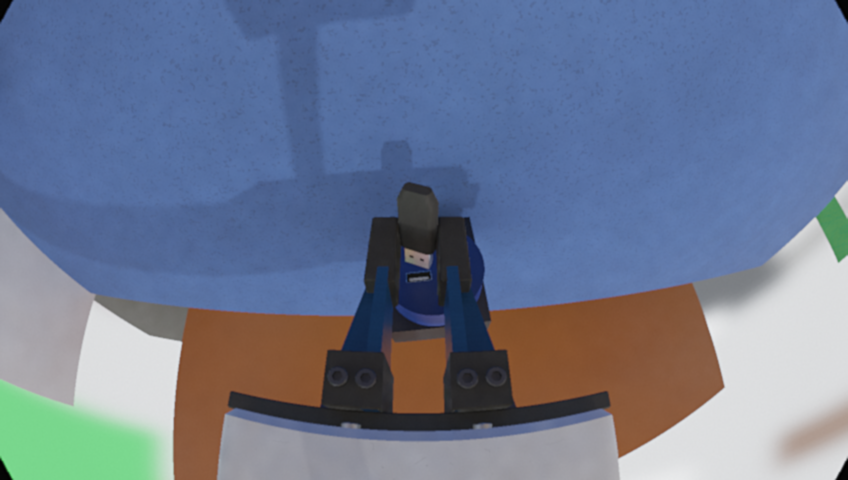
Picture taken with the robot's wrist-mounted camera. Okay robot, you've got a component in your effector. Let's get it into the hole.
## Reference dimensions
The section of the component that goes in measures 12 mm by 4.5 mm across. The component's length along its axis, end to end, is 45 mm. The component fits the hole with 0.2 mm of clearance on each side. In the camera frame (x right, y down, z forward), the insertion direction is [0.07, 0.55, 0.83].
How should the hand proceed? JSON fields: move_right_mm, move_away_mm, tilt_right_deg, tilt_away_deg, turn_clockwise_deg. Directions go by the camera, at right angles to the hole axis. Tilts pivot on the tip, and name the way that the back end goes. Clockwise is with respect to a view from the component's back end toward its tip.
{"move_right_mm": -1.4, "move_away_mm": -1.5, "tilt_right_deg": -5, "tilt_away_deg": -5, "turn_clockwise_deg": -27}
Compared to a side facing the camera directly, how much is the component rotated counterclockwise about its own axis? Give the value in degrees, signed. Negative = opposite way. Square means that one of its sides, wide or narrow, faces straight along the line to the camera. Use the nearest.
-23.3
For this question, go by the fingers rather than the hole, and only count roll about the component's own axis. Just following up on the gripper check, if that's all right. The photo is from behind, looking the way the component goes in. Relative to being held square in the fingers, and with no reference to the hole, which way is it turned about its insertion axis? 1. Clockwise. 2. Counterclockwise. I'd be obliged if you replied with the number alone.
1
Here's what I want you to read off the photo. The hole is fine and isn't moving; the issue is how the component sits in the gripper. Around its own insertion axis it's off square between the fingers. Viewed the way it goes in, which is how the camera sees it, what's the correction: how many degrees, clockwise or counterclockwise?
22.0 degrees counterclockwise
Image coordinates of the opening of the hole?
[418, 276]
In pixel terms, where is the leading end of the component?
[418, 261]
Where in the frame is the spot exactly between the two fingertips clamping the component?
[418, 232]
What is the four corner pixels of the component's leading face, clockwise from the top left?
[409, 254], [432, 261], [428, 269], [405, 261]
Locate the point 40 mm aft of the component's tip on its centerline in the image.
[417, 198]
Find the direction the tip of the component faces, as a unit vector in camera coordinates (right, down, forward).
[0.00, 0.64, 0.77]
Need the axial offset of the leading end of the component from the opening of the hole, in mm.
12.3 mm
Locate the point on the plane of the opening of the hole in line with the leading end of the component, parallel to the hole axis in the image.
[420, 273]
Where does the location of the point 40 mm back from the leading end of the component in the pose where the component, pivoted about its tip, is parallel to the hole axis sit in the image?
[409, 207]
